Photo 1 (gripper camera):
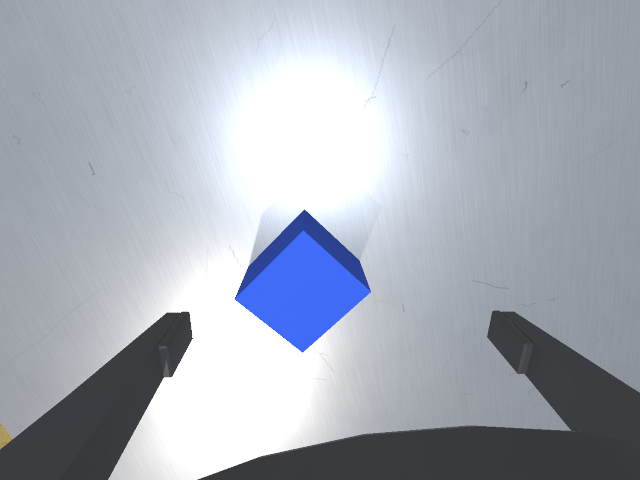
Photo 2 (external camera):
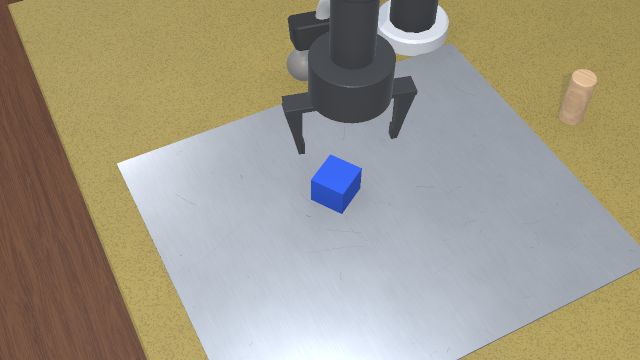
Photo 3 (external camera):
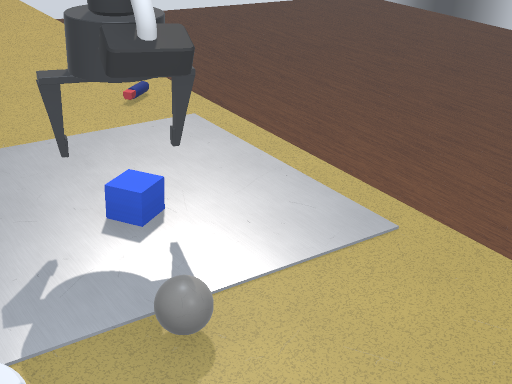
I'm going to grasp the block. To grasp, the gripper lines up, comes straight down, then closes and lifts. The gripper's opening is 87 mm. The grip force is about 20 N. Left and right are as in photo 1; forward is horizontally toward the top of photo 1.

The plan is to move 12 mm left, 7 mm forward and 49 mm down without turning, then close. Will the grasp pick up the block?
No

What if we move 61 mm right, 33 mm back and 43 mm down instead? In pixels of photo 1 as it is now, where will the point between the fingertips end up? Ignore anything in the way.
(467, 331)

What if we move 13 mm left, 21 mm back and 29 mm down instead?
(300, 329)
